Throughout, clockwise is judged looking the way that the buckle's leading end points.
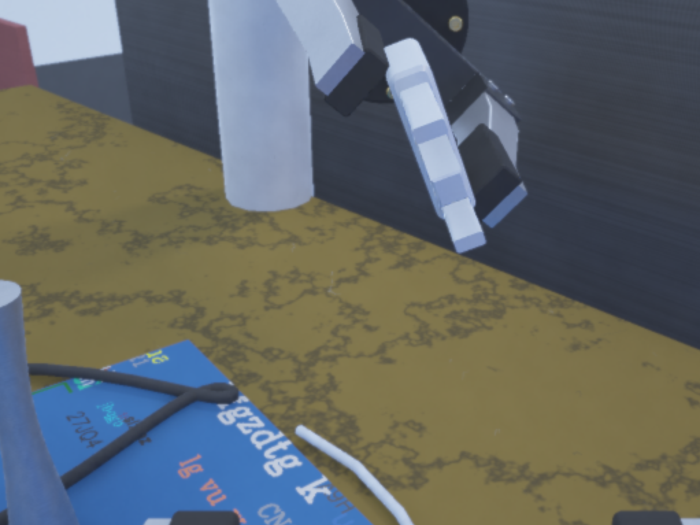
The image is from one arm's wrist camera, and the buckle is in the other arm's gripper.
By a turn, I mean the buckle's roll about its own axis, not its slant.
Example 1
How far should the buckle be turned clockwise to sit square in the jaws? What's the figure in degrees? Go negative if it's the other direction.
28

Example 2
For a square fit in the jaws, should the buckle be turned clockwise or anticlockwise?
clockwise
